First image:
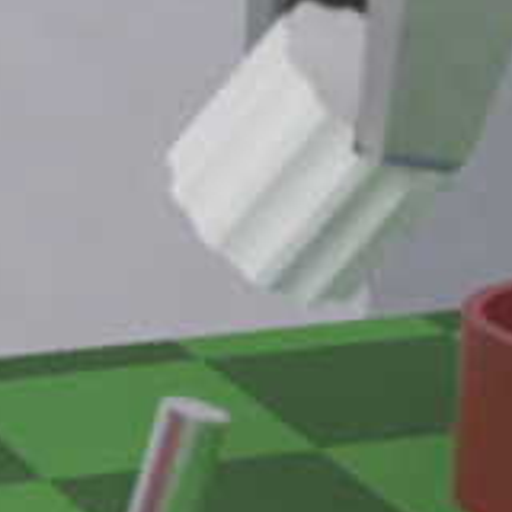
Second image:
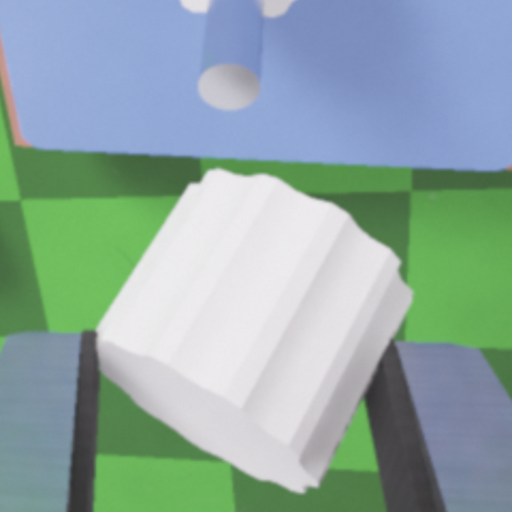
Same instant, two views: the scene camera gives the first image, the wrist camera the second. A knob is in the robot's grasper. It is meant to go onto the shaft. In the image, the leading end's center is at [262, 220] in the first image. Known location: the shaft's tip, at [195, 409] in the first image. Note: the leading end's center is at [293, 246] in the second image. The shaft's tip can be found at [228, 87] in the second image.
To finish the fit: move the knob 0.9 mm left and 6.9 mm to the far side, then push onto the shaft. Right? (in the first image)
No. That move goes the wrong way. Swing the knob's back end 21° left and 19° to the far side, pivoting on its leading end. Shift the knob 0.9 mm left and 6.9 mm to the near side. Then guide it straight on.

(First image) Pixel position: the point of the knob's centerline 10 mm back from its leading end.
[334, 138]

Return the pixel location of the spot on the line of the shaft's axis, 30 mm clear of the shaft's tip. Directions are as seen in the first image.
[298, 60]

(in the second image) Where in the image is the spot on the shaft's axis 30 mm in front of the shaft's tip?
[205, 375]

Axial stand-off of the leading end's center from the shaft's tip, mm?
15.3 mm

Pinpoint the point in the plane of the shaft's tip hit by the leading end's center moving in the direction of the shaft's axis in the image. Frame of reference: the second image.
[294, 118]

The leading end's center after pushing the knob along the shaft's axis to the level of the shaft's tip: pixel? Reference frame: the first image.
[211, 393]
